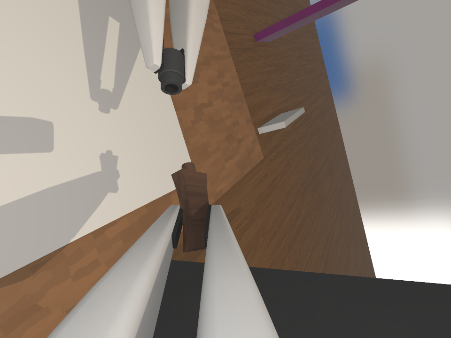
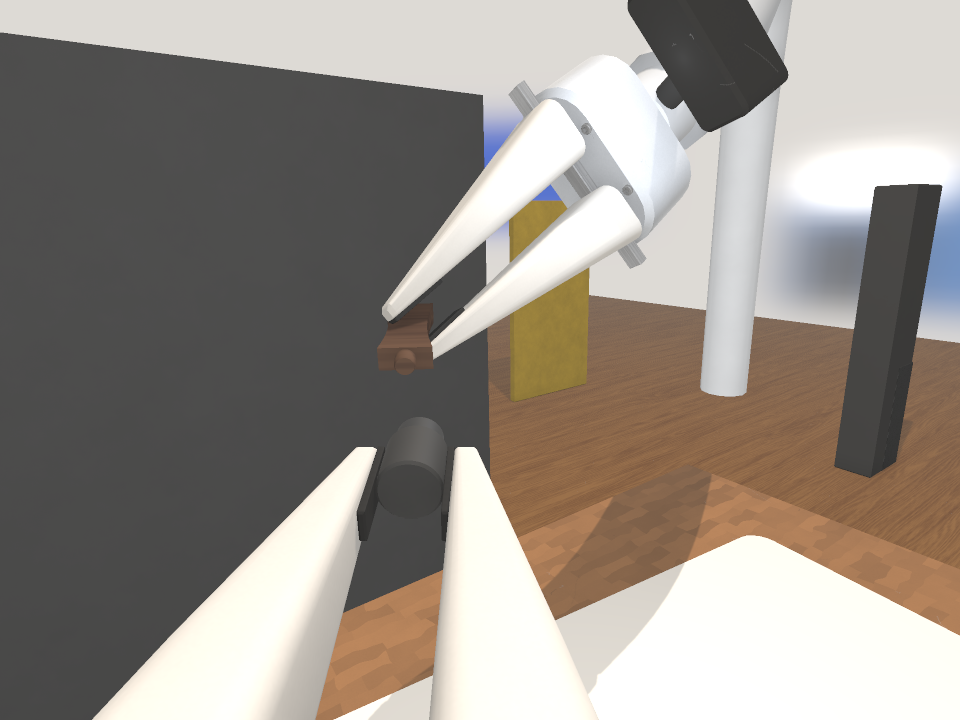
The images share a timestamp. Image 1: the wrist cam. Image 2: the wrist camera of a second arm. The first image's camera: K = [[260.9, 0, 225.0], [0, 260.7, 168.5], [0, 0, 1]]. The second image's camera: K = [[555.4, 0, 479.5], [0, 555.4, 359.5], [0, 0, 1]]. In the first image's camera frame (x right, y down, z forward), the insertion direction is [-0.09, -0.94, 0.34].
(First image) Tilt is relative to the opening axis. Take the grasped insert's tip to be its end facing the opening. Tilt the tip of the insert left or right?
Right
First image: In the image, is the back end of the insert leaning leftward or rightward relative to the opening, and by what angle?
Rightward, 7°
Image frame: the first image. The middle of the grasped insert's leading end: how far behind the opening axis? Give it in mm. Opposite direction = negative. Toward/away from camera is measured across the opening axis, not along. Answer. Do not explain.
5.9
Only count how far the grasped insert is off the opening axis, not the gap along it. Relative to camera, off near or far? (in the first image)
Far
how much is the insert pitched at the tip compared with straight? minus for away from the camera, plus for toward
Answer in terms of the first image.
-2°
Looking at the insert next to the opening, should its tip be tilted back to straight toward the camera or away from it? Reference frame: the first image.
Its tip should be tilted back toward the camera.
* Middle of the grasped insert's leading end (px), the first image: [187, 164]
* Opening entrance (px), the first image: [171, 88]
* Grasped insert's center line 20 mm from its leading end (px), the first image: [193, 198]
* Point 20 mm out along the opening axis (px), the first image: [172, 117]
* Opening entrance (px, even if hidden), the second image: [420, 438]
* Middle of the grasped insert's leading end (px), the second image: [404, 366]
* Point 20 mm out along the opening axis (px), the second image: [427, 404]
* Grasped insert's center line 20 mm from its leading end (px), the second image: [407, 341]
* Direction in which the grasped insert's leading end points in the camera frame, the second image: [0.07, 0.46, -0.88]
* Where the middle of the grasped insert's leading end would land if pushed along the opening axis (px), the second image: [382, 434]
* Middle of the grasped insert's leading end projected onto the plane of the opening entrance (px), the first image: [185, 94]
